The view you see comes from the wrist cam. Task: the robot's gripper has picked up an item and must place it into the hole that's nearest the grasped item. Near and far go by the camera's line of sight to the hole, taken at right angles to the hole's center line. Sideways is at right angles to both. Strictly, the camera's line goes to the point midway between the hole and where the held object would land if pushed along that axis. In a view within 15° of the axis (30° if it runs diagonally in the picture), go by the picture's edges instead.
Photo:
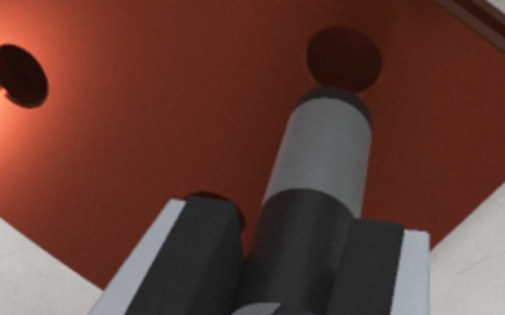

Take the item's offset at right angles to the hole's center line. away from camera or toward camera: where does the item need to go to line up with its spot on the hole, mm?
toward camera, 2.2 mm
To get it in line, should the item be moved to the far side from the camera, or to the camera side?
To the camera side, 2.2 mm.
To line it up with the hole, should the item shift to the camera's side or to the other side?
the camera's side
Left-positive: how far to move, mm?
1.3 mm
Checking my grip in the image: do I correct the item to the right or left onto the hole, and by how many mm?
Left, 1.3 mm
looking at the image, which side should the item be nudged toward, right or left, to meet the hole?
left
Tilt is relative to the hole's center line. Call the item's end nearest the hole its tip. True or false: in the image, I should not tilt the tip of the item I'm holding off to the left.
True
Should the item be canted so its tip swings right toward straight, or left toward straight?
Right
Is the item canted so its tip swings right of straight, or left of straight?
Left
